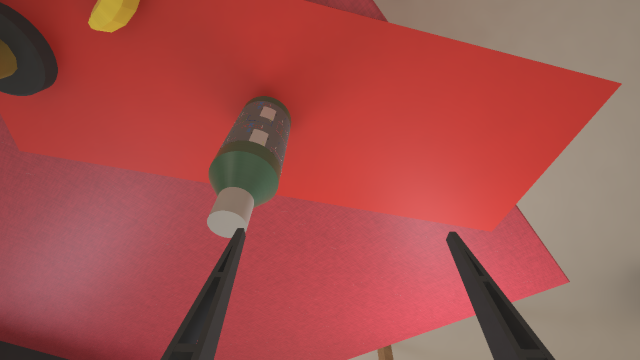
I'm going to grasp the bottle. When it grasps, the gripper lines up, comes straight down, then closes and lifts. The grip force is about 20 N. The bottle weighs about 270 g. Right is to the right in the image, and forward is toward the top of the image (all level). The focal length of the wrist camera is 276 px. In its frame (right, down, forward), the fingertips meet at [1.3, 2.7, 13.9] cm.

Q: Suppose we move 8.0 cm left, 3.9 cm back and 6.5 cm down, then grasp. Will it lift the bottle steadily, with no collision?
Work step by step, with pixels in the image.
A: Open fingertips: [170, 202] and [301, 204]
Their height above the table: 14.9 cm
Way in: clear.
The fingers overlap it by 2.3 cm from their tips.
Width at the pads: 2.7 cm
Once gripped, the pads press on it head-on.
Weight: about 270 g
Center of mass: [255, 150], 0.1 cm horizontally from the middle of where it's gripped
The pads can hold that.
Answer: Yes.
